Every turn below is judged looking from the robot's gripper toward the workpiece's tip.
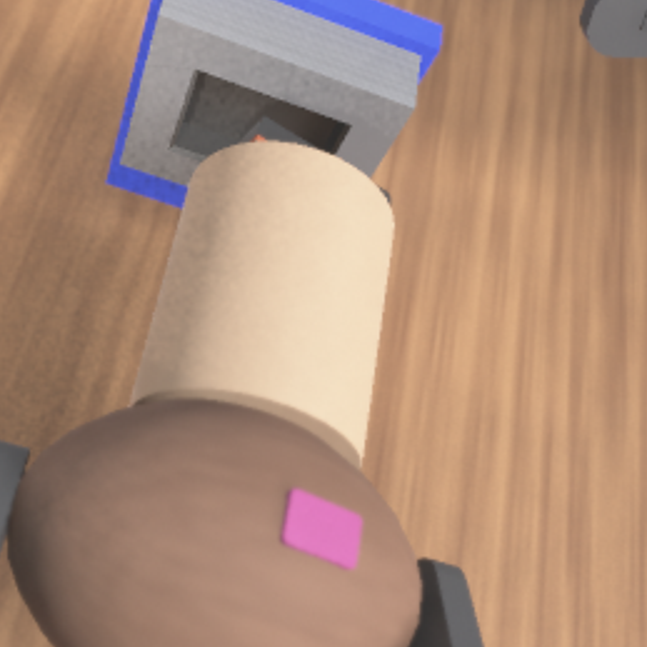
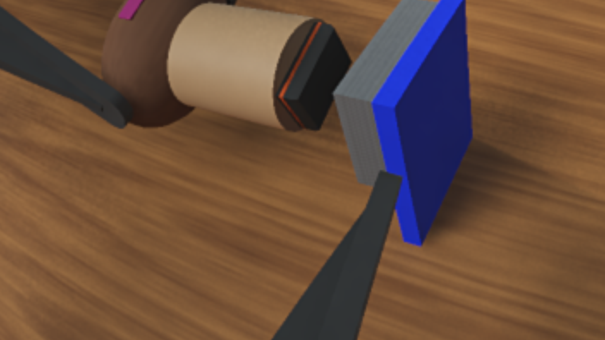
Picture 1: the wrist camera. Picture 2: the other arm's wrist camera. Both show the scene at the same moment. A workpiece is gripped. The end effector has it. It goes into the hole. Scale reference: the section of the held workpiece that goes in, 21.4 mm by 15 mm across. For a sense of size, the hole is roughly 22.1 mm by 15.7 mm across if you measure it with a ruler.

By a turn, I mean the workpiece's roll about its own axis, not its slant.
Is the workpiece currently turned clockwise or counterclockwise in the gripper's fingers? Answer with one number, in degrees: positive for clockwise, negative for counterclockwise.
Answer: +16
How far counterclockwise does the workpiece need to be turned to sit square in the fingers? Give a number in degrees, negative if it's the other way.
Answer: +16
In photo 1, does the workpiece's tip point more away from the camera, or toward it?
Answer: away
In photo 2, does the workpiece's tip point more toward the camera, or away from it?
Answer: toward
